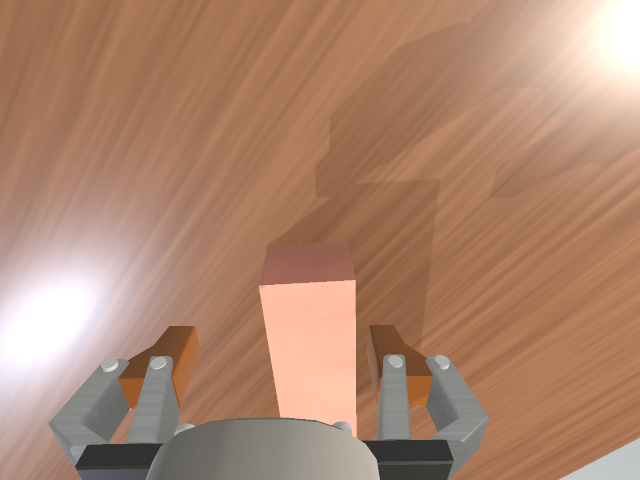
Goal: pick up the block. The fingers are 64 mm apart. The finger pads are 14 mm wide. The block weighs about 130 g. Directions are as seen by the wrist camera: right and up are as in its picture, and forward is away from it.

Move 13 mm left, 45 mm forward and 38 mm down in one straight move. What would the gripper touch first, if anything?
The block

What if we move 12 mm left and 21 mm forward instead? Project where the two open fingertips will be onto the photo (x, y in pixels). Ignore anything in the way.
(187, 326) and (333, 325)

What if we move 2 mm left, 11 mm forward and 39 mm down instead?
(202, 428) and (359, 426)
